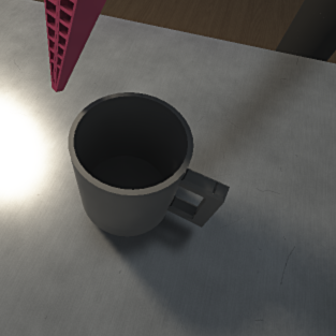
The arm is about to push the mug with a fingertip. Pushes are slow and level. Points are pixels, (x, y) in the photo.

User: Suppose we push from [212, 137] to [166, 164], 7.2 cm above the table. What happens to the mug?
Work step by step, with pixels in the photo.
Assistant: In the photo, it goes mostly left.
The center of mass is at [134, 177]. Projected to the push's height, it's at [137, 151].
The push's line passes below the center of mass.
Pushing left, below the center of mass, turns it clockwise.
Answer: It slides, and turns clockwise by about 15° (seen from above).
